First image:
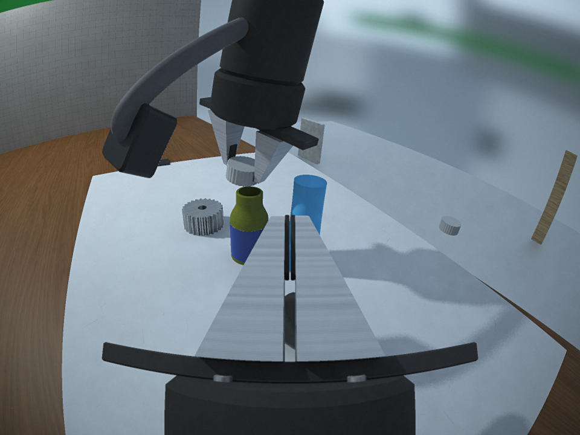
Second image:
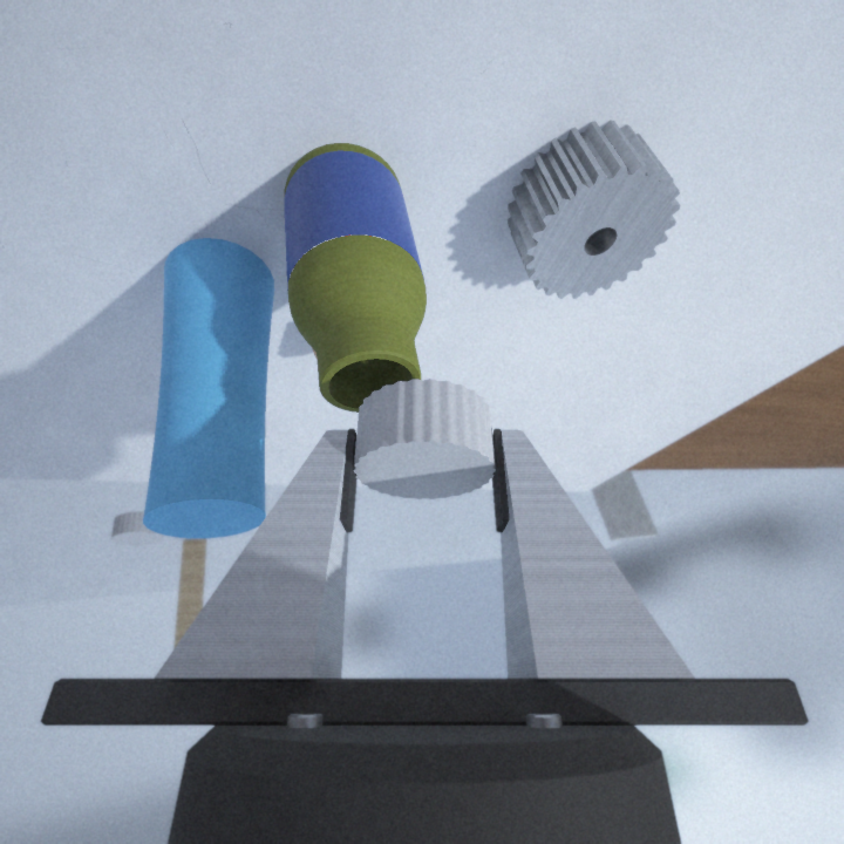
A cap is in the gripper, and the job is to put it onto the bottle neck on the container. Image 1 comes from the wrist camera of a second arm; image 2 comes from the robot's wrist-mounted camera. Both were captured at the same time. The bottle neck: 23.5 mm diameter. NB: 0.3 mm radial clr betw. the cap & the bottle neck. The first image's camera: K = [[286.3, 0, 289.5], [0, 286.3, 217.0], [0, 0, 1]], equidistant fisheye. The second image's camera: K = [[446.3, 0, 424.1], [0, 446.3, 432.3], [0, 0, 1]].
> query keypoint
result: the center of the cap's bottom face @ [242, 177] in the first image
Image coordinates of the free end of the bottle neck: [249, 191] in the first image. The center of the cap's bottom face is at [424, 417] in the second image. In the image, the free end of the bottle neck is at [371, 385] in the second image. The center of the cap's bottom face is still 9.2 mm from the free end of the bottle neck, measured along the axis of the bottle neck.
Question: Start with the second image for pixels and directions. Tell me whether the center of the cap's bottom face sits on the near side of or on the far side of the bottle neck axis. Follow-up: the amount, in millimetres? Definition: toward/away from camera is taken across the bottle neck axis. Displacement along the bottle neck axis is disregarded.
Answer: 3 mm to the far side

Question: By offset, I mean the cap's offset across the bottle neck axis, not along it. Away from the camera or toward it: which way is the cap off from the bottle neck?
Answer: away

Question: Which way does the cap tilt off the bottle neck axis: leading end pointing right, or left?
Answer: Right

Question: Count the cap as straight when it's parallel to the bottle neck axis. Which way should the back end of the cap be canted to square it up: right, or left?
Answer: It should be canted right.

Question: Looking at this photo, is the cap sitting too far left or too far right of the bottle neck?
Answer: It's sitting too far right.

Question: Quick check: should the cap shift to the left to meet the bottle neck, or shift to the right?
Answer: It should shift to the left.

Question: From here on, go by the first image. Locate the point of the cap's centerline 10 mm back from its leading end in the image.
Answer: [244, 167]

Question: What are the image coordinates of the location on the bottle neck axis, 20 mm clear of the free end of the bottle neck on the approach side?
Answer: [250, 169]

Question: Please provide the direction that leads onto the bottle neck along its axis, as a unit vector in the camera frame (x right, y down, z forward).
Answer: [-0.08, 0.86, 0.50]

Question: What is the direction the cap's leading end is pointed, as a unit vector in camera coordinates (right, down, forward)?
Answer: [-0.22, 0.79, 0.57]

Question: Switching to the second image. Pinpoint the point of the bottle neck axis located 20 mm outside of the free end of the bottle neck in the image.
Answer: [383, 463]

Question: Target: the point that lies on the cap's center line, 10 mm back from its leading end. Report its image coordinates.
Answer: [424, 457]

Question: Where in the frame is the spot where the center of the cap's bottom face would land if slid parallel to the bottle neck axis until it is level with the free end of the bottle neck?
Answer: [417, 384]

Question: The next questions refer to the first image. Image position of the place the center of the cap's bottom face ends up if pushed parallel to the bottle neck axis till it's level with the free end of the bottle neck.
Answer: [242, 187]

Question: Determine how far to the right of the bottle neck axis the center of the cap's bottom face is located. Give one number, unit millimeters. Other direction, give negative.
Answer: -6

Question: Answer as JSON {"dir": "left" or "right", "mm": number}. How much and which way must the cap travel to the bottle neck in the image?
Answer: {"dir": "right", "mm": 6}

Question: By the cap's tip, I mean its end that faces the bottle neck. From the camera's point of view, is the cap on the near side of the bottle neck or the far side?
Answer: The far side.

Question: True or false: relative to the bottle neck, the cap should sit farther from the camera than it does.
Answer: False
